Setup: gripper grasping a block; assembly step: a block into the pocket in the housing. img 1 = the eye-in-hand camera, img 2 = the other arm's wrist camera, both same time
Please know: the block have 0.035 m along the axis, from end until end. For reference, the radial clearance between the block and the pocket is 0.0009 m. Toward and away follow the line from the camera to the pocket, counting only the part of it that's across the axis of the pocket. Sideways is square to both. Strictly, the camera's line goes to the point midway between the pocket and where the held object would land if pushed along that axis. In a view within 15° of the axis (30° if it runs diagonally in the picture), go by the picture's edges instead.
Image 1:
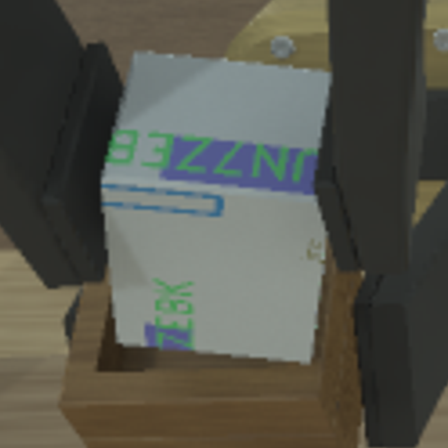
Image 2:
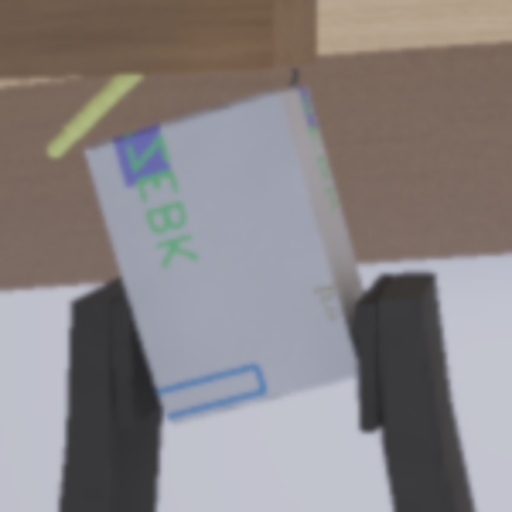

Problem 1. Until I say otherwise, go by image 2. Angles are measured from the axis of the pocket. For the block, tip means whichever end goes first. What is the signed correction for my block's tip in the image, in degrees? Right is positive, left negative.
14°
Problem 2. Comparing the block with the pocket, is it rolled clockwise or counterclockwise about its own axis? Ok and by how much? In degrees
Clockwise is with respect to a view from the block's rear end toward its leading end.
0°
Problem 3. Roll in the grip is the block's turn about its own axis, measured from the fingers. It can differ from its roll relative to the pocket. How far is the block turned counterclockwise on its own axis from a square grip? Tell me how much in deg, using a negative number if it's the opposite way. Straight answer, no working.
0
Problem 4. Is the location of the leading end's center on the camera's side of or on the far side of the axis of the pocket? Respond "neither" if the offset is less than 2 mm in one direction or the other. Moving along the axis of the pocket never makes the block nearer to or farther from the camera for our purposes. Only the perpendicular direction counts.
neither
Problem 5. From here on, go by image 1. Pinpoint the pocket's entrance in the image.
(200, 303)
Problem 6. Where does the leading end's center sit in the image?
(223, 293)
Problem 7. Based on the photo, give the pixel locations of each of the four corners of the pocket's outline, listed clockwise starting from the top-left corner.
(121, 246), (305, 237), (287, 367), (95, 373)
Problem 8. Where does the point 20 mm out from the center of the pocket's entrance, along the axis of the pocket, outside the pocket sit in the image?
(159, 214)
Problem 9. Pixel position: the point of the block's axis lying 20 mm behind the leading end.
(225, 202)
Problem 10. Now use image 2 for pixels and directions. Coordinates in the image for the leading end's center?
(198, 113)
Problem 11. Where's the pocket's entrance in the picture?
(155, 72)
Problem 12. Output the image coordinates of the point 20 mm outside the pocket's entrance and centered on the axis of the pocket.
(160, 235)
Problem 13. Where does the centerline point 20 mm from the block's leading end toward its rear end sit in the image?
(243, 269)
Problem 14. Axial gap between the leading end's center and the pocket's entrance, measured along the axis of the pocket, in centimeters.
0.52 cm
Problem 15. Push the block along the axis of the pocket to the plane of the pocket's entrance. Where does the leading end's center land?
(197, 70)
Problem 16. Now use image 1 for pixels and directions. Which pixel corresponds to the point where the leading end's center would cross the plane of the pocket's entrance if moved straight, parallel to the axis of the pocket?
(233, 314)
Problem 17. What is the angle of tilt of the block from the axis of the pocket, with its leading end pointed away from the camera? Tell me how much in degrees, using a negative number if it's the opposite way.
7
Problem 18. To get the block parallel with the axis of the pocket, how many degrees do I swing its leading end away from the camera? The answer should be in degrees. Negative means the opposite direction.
-7
